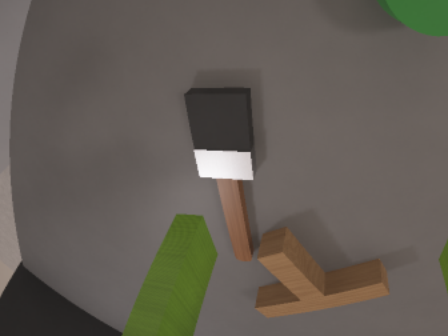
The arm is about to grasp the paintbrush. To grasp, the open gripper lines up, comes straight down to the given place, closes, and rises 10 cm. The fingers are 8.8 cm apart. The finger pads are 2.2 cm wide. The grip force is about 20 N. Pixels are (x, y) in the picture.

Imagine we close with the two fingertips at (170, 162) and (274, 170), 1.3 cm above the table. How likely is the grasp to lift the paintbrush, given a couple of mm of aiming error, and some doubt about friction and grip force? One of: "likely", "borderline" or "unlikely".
borderline
